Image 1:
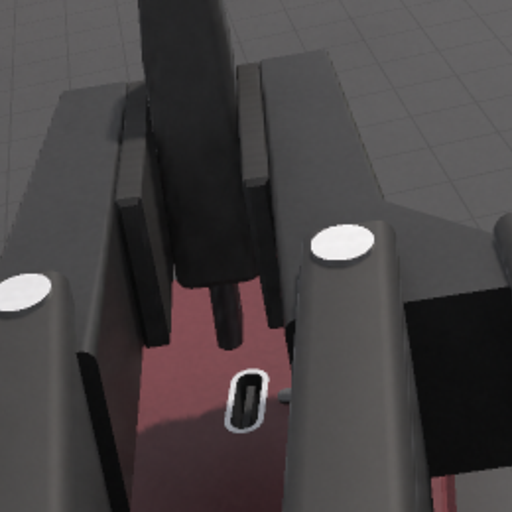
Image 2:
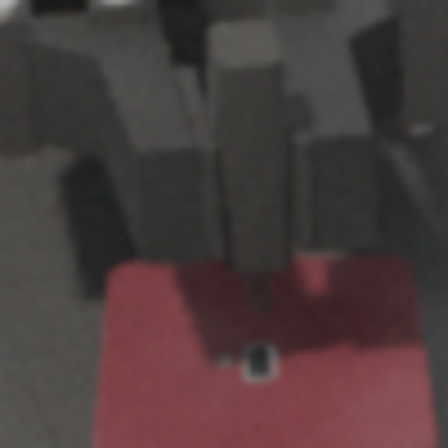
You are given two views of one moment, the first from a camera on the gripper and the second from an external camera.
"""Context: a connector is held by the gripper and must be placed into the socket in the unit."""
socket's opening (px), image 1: (246, 400)
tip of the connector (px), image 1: (230, 331)
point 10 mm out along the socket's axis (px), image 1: (230, 314)
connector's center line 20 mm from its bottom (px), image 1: (201, 136)
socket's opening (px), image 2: (258, 362)
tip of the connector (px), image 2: (256, 294)
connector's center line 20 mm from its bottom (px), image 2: (250, 157)
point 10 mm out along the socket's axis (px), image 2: (255, 290)
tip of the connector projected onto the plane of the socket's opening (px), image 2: (259, 358)
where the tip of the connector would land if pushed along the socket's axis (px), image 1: (245, 408)

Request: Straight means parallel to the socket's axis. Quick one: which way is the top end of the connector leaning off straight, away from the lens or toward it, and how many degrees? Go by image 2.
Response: Toward the lens, 9.2°

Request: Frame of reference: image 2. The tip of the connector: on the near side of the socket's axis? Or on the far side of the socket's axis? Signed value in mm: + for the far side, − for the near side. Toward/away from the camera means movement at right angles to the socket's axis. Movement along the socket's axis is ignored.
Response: 1.2

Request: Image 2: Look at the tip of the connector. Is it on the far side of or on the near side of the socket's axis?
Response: far side

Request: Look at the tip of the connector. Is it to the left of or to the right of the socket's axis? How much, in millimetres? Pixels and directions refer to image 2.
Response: 0.0 mm

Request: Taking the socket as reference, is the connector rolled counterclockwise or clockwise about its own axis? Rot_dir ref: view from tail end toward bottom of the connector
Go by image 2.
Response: counterclockwise

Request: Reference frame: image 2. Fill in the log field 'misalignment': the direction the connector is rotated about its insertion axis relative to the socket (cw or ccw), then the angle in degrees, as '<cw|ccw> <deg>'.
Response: ccw 7.5

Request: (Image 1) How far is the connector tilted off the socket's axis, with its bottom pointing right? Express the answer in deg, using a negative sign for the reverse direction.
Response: -2.0

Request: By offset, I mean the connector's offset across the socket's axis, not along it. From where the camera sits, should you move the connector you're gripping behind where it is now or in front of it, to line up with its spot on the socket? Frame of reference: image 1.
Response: Behind

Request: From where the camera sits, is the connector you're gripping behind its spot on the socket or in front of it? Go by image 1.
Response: In front
